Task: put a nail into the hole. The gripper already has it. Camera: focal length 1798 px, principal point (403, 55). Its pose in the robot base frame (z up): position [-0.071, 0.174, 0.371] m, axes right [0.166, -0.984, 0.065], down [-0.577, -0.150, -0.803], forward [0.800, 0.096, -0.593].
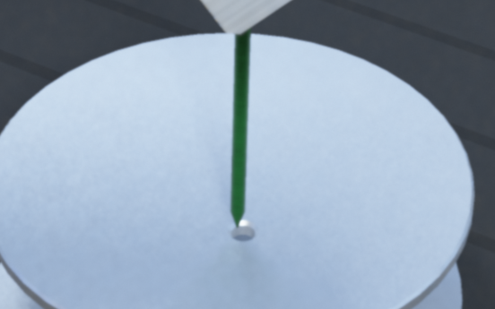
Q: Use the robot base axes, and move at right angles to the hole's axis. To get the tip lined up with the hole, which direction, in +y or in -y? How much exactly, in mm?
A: -y, 1 mm

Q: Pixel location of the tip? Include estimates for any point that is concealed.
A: (237, 227)

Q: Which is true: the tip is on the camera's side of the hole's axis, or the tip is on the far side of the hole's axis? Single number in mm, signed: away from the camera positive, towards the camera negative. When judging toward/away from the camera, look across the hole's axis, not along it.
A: -1

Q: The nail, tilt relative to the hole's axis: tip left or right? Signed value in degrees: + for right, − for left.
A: -1

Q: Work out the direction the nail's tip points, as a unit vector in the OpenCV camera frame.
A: [-0.08, 0.78, 0.62]

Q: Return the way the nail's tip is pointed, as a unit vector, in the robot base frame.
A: [0.03, 0.02, -1.00]

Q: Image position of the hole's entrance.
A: (243, 230)

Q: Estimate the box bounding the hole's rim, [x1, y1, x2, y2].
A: [231, 222, 255, 238]

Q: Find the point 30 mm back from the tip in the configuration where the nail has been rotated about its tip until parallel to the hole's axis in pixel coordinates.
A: (239, 46)

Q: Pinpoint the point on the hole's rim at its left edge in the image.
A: (231, 230)

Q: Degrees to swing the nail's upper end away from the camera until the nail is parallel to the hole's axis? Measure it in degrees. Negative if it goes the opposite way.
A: 2

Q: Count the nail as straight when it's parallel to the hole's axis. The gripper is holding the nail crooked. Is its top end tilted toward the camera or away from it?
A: toward

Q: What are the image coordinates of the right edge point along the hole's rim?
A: (255, 230)

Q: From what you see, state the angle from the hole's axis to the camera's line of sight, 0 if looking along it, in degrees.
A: 48°

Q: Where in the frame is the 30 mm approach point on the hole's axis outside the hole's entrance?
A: (246, 51)

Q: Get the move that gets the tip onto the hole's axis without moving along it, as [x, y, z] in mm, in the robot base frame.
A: [0.8, -0.6, 0.0]

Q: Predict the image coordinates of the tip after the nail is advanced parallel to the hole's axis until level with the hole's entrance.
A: (237, 234)

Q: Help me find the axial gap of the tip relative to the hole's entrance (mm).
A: 1 mm

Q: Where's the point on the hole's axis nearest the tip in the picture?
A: (243, 223)
